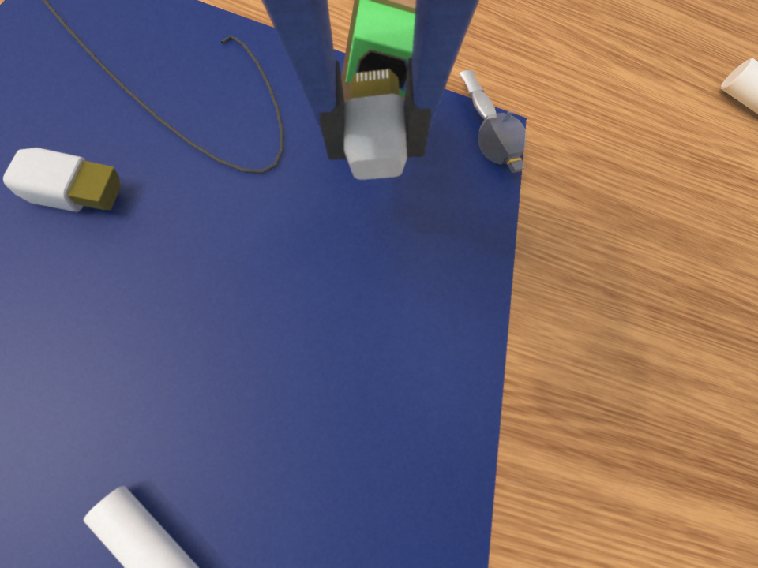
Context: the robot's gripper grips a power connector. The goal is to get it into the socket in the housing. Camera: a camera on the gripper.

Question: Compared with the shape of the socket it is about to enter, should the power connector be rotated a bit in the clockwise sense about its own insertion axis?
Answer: Yes

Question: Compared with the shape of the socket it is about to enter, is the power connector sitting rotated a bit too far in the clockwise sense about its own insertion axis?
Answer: No

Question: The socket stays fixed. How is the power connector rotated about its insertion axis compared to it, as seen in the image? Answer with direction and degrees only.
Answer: counterclockwise 19 degrees

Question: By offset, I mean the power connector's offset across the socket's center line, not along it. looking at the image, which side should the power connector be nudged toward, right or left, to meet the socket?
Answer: right

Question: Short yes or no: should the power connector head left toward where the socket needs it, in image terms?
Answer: No

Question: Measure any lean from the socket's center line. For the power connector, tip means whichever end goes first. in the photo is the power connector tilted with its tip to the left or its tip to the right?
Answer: left

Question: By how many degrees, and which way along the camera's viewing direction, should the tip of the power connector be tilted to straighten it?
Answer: 8° away from the camera
